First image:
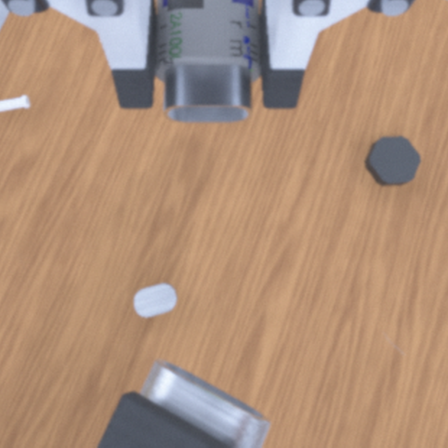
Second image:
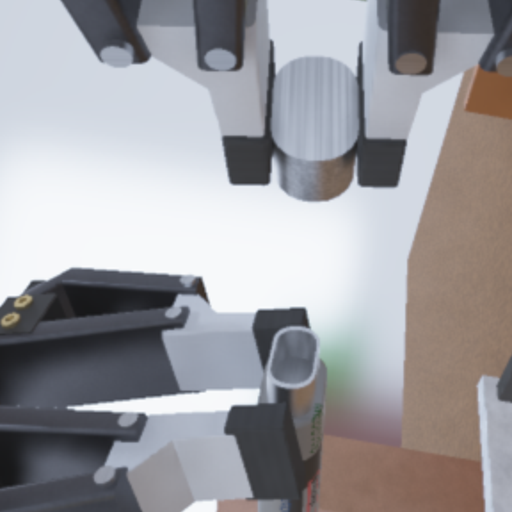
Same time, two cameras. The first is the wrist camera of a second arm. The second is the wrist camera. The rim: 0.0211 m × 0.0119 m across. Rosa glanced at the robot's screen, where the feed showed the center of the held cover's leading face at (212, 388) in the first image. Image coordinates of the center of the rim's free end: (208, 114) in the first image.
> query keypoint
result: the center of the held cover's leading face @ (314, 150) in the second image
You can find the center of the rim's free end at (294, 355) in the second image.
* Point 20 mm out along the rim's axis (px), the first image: (208, 198)
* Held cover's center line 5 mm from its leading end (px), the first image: (201, 414)
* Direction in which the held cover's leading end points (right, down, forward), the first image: [0.44, -0.84, 0.32]
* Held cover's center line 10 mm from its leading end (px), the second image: (315, 121)
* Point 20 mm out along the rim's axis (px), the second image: (296, 293)
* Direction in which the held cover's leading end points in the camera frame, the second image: [-0.04, 0.56, 0.83]
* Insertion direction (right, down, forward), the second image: [-0.05, 0.86, 0.50]
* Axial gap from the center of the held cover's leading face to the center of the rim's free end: 58.0 mm
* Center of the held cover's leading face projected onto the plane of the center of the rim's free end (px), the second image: (305, 354)
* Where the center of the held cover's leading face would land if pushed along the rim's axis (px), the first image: (211, 118)
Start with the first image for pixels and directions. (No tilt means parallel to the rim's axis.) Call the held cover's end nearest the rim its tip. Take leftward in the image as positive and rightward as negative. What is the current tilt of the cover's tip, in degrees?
-26°
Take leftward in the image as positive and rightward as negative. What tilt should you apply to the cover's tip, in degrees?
26°
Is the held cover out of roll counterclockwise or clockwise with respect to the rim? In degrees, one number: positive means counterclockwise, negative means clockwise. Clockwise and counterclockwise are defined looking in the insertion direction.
6
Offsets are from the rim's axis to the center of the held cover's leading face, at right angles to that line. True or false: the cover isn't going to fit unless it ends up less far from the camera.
True
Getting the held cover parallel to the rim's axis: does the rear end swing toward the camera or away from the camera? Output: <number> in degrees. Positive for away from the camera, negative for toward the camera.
-1
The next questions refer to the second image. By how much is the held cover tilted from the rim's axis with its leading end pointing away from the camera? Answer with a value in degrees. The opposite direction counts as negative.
26
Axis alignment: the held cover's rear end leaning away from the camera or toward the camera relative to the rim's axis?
Toward
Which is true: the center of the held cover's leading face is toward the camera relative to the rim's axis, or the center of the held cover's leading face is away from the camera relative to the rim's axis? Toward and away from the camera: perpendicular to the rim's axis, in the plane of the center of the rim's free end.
Away
